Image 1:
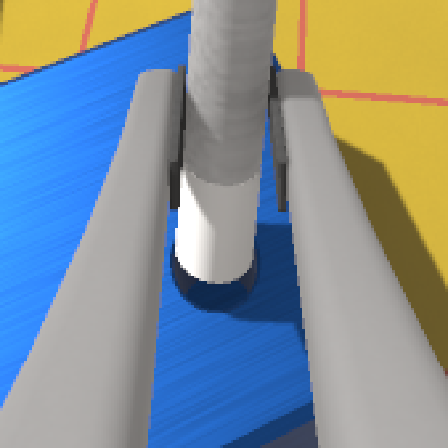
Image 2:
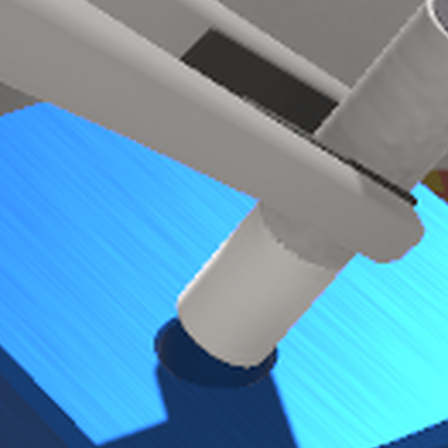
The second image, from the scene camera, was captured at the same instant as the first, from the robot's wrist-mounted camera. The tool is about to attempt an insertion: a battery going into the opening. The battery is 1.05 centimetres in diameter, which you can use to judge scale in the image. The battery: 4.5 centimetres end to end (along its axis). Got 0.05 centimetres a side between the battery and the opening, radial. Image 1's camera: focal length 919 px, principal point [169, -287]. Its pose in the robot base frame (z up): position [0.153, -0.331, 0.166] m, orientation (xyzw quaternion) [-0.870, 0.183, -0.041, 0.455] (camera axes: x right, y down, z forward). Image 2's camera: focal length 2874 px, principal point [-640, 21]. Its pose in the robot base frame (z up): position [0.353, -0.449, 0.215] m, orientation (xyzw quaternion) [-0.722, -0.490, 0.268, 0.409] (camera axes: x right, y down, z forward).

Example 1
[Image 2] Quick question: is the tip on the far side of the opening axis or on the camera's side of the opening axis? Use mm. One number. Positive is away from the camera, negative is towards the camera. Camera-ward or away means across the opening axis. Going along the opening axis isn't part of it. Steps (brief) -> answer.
Image 2: tip at [219, 330], opening at [215, 348]
Image 1: tip at [214, 252], opening at [215, 260]
Let g be the gap along the axis, d the offset away from image 2's camera, and s the offset to the right in image 2
s ≈ 0.2 mm
In image 2 it looks 1.9 mm out along the axis: 0.76 g + 0.65 d = 1.9
In image 1 it looks -0.1 mm across the axis (right is positive): -0.95 d + 0.32 s = -0.1
Solving: g = 2.4 mm, d = 0.2 mm
Answer: 0.2
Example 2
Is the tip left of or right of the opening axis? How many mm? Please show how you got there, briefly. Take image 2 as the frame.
Tip at [219, 330], opening at [215, 348]
Gap along the axis ≈ 2.4 mm
Pushed straight in, it lands at [217, 347]
Its miss has a component of 2.2 px right
Scale that way ≈ 10.08 px/mm
Offset = 2.2 / 10.08 = 0.2 mm
Answer: Right, 0.2 mm
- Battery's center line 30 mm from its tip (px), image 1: [229, 59]
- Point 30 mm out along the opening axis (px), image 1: [210, 172]
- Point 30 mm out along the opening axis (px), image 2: [236, 115]
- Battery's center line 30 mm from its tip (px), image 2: [390, 129]
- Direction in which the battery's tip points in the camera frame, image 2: [-0.38, 0.71, 0.59]
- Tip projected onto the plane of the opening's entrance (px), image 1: [214, 258]
